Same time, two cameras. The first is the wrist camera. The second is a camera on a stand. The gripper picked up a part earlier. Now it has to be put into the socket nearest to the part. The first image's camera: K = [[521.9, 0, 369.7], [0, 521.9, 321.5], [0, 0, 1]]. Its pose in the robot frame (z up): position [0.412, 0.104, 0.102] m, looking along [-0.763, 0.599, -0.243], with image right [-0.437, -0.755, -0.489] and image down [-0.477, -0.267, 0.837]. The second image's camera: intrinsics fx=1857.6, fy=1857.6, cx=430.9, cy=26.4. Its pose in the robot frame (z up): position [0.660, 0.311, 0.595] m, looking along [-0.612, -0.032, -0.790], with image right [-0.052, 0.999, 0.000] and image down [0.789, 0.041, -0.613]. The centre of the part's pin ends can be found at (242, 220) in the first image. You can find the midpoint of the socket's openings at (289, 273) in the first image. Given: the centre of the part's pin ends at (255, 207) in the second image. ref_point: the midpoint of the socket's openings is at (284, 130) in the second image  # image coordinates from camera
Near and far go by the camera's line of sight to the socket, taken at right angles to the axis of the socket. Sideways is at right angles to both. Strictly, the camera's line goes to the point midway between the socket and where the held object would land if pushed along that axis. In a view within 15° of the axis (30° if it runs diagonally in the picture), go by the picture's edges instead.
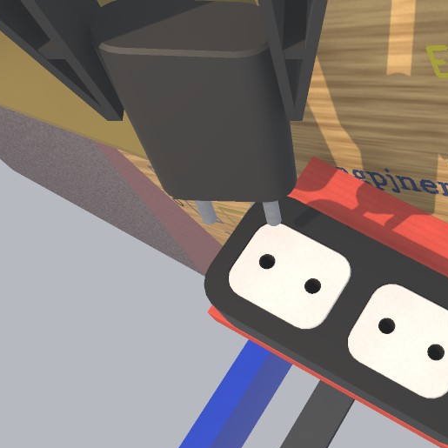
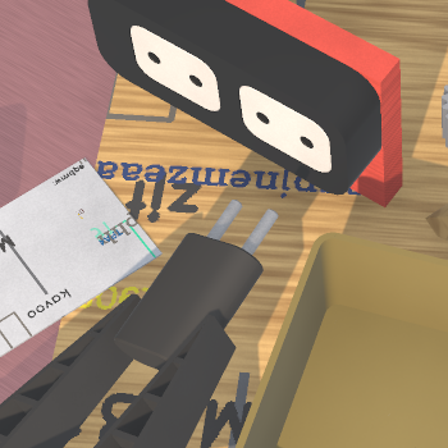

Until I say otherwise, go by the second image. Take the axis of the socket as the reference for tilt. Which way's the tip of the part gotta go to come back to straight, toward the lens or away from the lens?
Away
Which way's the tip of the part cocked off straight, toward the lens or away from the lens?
Toward
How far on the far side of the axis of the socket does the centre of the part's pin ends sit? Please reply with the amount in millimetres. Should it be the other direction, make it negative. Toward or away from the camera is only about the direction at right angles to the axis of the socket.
-5
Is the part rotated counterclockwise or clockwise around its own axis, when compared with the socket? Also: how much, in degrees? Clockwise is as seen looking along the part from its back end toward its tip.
counterclockwise, 29°
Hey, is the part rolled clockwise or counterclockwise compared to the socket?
counterclockwise
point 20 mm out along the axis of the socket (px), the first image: (280, 250)
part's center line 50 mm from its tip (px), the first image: (200, 80)
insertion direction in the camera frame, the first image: [0.00, 0.28, 0.96]
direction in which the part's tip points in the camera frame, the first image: [-0.04, 0.42, 0.91]
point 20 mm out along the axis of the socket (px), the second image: (250, 169)
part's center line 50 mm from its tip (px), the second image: (172, 328)
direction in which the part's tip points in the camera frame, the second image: [0.51, -0.76, 0.40]
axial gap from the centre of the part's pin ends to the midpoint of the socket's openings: 32 mm
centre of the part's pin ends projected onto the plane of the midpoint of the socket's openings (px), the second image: (309, 142)
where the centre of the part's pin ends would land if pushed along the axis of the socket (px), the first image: (263, 261)
